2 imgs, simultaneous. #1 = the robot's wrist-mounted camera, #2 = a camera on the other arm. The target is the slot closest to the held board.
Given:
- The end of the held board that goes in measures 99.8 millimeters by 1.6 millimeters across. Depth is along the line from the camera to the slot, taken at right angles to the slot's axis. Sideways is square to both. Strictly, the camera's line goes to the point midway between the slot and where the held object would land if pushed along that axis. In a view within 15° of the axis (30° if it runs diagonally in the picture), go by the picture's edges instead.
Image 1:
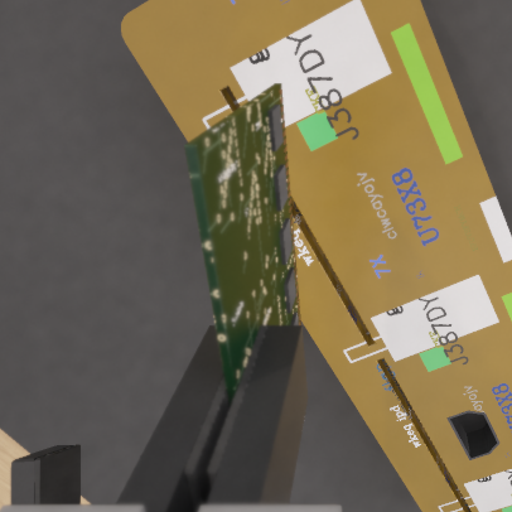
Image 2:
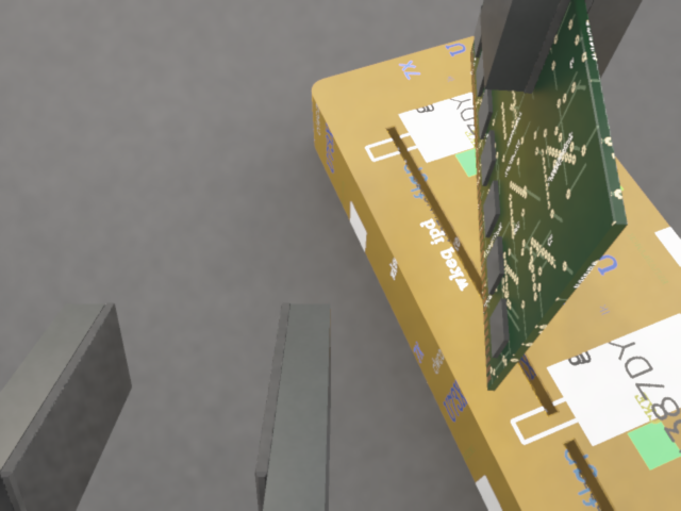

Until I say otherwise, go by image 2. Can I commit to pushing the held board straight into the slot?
Not yet. Turn the held board 25 degrees anticlockwise, as seen from its back end. Then guide it straight in.
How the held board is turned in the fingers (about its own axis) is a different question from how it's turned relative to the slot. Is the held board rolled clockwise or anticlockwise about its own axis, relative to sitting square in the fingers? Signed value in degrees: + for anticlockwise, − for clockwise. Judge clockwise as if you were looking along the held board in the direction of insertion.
0
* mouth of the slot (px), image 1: (306, 232)
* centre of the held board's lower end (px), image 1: (293, 265)
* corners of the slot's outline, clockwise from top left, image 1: (222, 95), (230, 91), (373, 341), (366, 343)
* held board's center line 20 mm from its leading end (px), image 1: (282, 299)
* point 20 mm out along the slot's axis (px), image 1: (297, 256)
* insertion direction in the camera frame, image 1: [0.01, -0.46, 0.89]
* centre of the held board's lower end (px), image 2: (480, 196)
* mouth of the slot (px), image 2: (461, 251)
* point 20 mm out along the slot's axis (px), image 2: (474, 213)
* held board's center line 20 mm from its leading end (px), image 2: (499, 144)
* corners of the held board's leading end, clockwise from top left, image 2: (470, 61), (475, 61), (493, 379), (486, 378)
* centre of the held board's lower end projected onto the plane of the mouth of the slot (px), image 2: (461, 250)
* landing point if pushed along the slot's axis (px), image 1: (306, 231)
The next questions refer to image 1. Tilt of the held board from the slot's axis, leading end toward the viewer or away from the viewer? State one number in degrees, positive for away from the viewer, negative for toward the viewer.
0
